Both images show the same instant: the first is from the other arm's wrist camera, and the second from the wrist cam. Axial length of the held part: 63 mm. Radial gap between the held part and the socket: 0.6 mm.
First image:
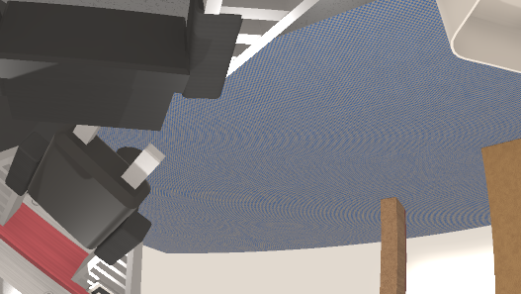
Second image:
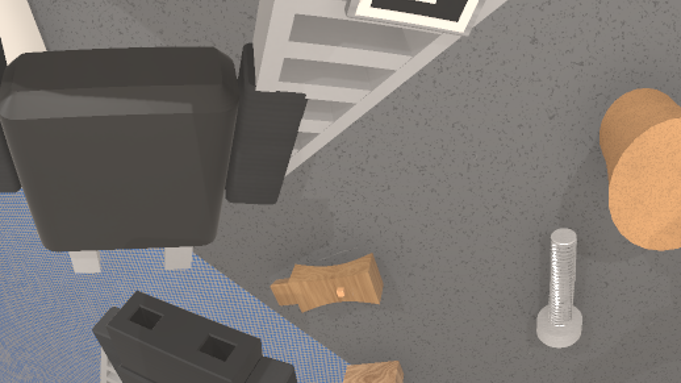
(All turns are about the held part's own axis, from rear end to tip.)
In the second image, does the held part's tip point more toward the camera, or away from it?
Away
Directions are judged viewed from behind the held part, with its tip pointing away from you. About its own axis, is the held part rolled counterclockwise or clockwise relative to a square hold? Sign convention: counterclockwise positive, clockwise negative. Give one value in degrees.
6
